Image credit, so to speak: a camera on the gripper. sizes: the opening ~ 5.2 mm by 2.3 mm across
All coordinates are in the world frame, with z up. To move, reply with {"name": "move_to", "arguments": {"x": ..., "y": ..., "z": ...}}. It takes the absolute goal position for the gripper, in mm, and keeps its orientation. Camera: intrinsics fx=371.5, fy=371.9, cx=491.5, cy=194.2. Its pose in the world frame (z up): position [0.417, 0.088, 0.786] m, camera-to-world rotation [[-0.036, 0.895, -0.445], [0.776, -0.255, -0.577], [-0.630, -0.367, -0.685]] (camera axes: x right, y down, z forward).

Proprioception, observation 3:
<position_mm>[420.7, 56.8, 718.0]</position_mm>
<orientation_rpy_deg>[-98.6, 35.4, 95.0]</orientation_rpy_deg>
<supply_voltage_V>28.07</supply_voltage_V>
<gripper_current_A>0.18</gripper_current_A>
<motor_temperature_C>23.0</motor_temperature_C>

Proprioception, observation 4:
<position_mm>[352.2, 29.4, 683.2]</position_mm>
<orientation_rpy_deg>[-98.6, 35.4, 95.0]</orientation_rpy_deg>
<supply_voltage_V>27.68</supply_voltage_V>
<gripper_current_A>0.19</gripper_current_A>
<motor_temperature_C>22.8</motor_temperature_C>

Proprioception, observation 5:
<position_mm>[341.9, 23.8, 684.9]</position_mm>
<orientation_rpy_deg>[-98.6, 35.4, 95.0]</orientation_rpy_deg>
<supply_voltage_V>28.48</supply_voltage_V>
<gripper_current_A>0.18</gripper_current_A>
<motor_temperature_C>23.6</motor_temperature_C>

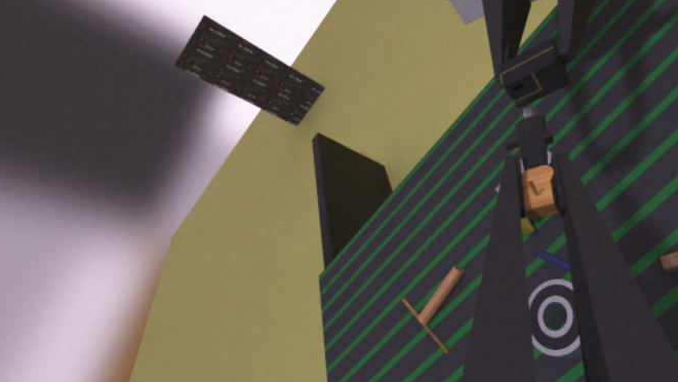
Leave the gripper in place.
{"name": "move_to", "arguments": {"x": 341.9, "y": 23.8, "z": 684.9}}
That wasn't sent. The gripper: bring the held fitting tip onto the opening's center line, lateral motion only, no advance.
{"name": "move_to", "arguments": {"x": 341.5, "y": 22.8, "z": 689.4}}
